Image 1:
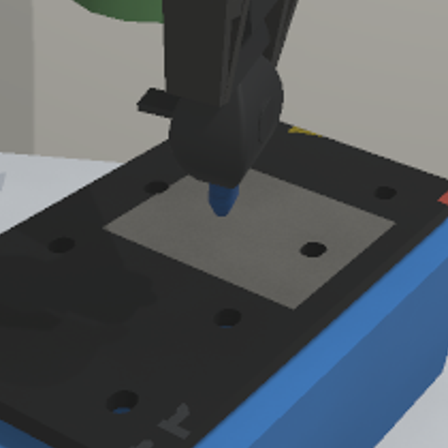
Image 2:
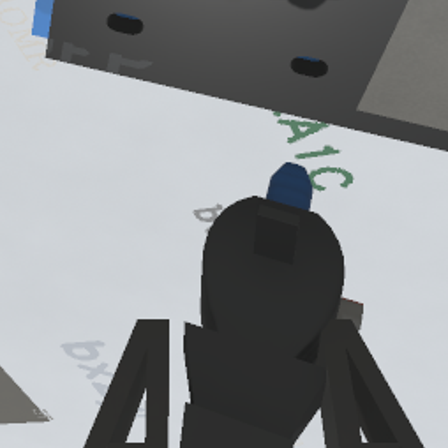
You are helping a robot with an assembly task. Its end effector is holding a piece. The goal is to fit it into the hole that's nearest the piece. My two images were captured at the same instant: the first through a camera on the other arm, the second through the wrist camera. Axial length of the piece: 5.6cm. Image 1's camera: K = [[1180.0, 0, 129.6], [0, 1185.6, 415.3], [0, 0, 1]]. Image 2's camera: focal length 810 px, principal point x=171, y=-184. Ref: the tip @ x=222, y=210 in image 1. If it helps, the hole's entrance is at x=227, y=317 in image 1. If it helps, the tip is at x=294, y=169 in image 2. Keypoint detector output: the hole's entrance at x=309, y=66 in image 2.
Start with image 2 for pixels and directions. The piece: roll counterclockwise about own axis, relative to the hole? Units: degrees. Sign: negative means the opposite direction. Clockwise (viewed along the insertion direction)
11
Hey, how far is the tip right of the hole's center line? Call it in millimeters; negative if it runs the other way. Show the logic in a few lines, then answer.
Tip at x=294, y=169, hole at x=309, y=66
Gap along the axis ≈ 24.9 mm
Pushed straight in, it lands at x=294, y=54
Its miss has a component of 14.4 px left
Scale that way ≈ 5.27 px/mm
Offset = 14.4 / 5.27 = 2.7 mm
Answer: -2.7
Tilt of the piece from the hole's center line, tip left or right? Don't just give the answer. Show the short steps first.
Tip at x=294, y=169
30 mm back along its center line: x=255, y=355
If it were straight, that would be at x=295, y=366
The difference has a component of 39.9 px left
At about 7.52 px/mm, that's 39.9 / 7.52 = 5.3 mm
Its tail end leans asin(5.3 / 30) = 10° that way, so its tip points right
Answer: Right
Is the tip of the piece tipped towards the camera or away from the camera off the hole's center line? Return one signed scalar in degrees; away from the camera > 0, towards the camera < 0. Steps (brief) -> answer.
If it were straight, the piece would be seen about 54° from end-on
It's seen about 53° from end-on
Its tail end leans 54 - 53 = 1° towards the camera, so its tip points away from the camera
Answer: 1
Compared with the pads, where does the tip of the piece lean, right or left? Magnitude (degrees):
18° right
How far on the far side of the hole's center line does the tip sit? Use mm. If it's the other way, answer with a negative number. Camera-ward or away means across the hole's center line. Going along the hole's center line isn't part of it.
-3.3
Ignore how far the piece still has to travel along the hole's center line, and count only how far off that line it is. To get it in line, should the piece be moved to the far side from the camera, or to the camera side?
To the far side from the camera, 3.3 mm.
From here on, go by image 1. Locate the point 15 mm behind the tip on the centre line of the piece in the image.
x=225, y=142
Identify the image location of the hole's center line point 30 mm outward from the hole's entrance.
x=246, y=183
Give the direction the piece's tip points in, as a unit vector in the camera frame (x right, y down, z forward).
[0.02, 0.68, 0.73]
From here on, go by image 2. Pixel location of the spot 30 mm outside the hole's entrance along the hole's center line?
x=312, y=210
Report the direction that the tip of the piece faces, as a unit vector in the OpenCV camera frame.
[0.30, -0.48, 0.82]
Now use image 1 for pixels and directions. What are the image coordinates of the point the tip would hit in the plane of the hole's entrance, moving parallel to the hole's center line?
x=208, y=320
